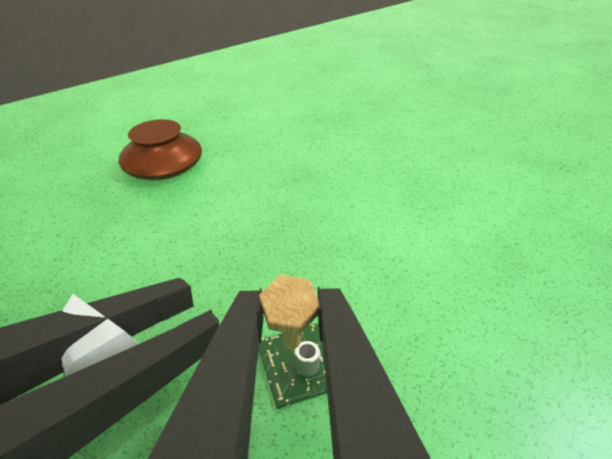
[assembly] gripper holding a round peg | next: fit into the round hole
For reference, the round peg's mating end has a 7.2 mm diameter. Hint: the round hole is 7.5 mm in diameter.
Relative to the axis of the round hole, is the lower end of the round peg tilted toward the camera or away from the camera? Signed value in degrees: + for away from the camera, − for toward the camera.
14
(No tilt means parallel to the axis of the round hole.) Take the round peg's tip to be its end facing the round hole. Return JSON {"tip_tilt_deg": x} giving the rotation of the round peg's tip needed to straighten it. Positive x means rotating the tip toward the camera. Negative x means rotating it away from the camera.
{"tip_tilt_deg": 14}
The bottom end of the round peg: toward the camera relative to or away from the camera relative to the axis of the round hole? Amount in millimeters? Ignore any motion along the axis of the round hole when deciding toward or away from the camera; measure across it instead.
toward, 2.3 mm
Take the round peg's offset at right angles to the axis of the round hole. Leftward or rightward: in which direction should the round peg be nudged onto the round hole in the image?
Rightward
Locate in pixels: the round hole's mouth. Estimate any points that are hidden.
(307, 351)
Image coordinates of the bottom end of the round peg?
(292, 340)
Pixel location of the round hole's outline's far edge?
(306, 343)
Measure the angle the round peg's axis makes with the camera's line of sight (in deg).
21°
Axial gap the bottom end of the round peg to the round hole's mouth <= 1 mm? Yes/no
no
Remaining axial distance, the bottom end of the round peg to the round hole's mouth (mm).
11.0 mm
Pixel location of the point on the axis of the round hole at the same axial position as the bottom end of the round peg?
(307, 335)
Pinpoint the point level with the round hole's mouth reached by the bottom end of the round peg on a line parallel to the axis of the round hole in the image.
(292, 356)
